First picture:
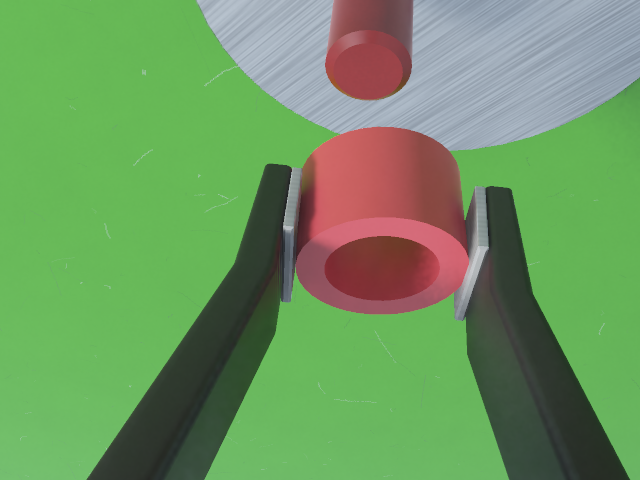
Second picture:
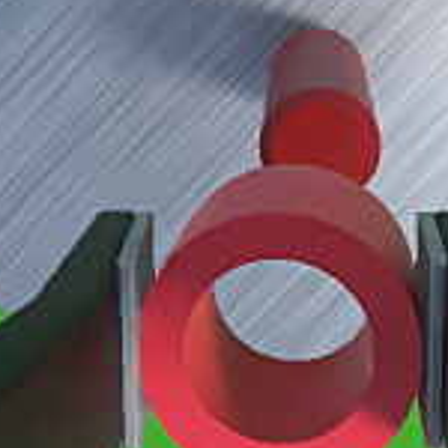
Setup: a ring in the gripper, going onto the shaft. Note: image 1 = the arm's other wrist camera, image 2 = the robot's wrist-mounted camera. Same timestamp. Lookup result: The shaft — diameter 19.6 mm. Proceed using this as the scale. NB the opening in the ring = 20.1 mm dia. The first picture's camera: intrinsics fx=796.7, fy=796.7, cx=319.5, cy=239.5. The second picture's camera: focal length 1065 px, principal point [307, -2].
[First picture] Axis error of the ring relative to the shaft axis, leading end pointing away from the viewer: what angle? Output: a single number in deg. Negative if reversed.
-4
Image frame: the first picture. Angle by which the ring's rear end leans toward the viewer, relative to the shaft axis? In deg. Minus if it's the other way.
-4
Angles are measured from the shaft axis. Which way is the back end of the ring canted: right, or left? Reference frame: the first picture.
It's canted right.
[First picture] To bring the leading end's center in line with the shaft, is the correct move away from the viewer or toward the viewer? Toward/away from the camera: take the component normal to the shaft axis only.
away
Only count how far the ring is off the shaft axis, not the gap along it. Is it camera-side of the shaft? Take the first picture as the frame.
Yes.
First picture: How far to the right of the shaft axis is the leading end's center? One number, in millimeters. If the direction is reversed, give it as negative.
+4.0
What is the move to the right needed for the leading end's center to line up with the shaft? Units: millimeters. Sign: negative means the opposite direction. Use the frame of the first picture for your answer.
-4.0
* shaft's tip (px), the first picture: [367, 72]
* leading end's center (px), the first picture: [379, 181]
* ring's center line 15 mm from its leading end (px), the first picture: [381, 245]
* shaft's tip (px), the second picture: [320, 150]
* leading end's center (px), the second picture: [293, 282]
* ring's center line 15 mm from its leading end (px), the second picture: [282, 332]
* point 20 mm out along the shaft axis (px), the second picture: [322, 194]
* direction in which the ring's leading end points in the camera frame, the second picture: [0.07, -0.10, 0.99]
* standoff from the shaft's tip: 38.4 mm
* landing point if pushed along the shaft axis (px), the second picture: [296, 179]
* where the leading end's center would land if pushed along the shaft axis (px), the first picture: [386, 57]
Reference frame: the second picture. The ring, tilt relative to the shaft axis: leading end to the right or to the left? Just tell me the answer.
right
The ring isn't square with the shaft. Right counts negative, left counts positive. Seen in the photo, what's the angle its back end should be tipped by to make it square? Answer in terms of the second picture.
-4°
